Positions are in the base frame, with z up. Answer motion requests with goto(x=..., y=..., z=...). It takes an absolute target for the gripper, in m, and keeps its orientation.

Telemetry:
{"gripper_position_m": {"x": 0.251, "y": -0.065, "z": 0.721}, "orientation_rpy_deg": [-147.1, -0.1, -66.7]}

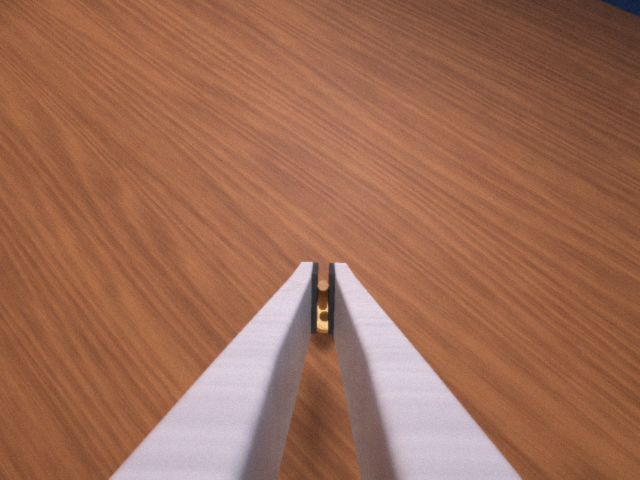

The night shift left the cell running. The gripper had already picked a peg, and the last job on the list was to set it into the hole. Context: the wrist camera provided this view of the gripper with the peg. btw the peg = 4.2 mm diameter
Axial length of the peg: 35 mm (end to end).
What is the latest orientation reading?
[-147.1, -0.1, -66.7]
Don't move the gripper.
goto(x=0.251, y=-0.065, z=0.721)
